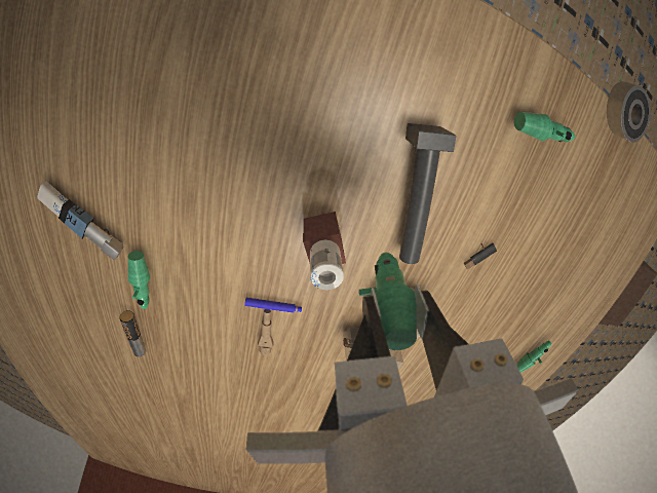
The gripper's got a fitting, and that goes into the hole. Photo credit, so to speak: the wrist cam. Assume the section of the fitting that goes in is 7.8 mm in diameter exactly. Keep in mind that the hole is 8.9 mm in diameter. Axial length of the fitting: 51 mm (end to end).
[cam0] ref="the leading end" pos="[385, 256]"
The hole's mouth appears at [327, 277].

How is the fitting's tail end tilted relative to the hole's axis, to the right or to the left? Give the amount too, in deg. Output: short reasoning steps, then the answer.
Leading end at [385, 256]
50 mm back along its center line: [399, 337]
If it were straight, that would be at [412, 335]
The difference has a component of 13.3 px to the left
At about 2.75 px/mm, that's 13.3 / 2.75 = 4.8 mm
Its tail end leans asin(4.8 / 50) = 6° that way, so its leading end points to the right
So: Left, 6°
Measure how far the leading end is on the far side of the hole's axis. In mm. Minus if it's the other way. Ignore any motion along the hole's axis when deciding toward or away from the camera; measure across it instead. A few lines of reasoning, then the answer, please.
Leading end at [385, 256], hole at [327, 277]
Gap along the axis ≈ 4.2 mm
Pushed straight in, it lands at [383, 251]
Its miss has a component of 13.4 px nearer to the camera
Scale that way ≈ 1.59 px/mm
Offset = 13.4 / 1.59 = 8.4 mm
So: -8.4
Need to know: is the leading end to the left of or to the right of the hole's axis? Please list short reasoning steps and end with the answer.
Leading end at [385, 256], hole at [327, 277]
Gap along the axis ≈ 4.2 mm
Pushed straight in, it lands at [383, 251]
Its miss has a component of 61.0 px to the right
Scale that way ≈ 2.0 px/mm
Offset = 61.0 / 2.0 = 30.5 mm
So: Right
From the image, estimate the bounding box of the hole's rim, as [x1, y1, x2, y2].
[318, 270, 335, 284]
